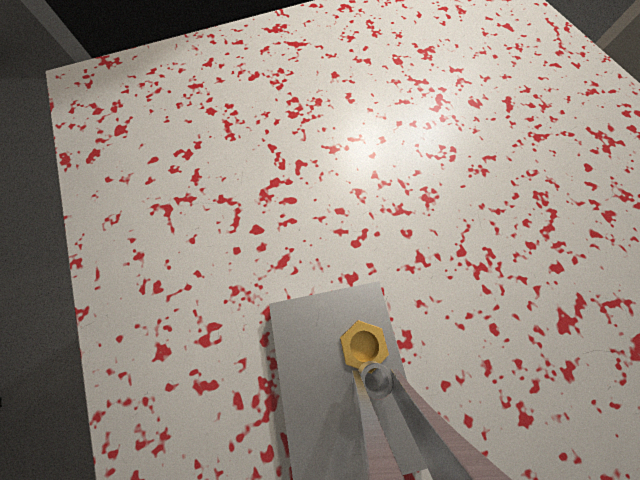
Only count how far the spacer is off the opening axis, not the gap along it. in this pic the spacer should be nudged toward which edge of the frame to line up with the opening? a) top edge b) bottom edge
a
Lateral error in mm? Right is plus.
2.8 mm
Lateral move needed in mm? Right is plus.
-2.8 mm
